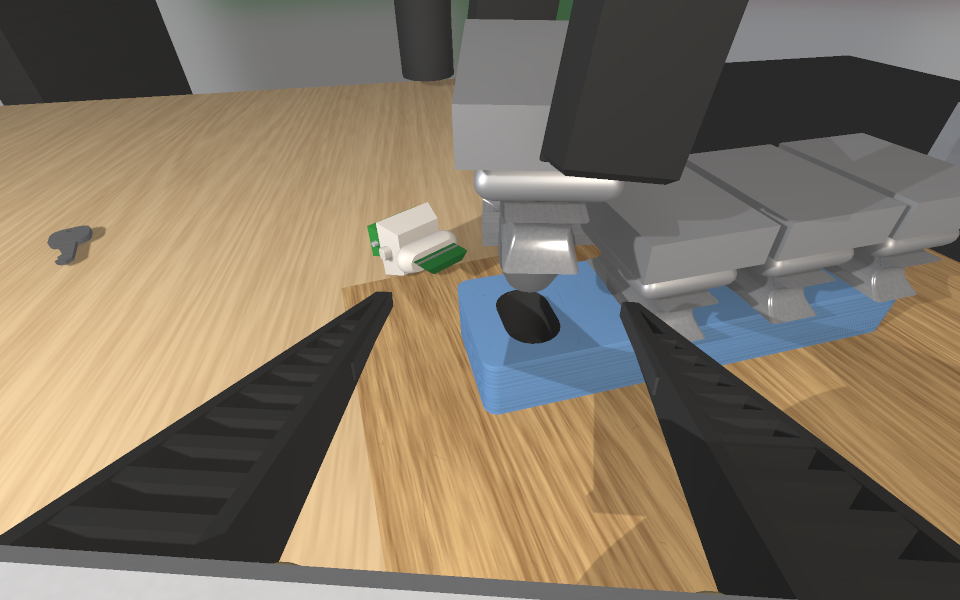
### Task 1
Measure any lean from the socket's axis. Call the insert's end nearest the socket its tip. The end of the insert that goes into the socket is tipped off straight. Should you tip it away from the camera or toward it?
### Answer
toward
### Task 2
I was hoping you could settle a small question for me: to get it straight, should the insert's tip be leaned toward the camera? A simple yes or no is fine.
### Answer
Yes
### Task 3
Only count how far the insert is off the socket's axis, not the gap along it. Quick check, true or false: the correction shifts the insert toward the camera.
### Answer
False
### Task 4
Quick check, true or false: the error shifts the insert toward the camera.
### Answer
True
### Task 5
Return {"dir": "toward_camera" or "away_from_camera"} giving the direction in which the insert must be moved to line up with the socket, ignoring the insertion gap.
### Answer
{"dir": "away_from_camera"}
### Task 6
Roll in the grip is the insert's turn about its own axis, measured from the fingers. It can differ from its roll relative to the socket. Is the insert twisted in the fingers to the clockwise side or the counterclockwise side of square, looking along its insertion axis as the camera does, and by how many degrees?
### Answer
the clockwise side, 16 degrees
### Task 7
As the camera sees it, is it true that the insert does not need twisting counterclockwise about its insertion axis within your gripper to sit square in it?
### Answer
No
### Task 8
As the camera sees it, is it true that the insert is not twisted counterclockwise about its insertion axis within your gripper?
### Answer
Yes
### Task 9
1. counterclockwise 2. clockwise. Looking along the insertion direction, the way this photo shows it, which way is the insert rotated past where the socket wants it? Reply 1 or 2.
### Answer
2
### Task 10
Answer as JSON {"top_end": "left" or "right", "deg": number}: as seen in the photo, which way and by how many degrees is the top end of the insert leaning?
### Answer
{"top_end": "right", "deg": 3}
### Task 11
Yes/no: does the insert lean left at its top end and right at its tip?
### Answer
no
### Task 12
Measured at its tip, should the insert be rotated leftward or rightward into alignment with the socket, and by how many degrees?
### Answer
Rightward, 3°
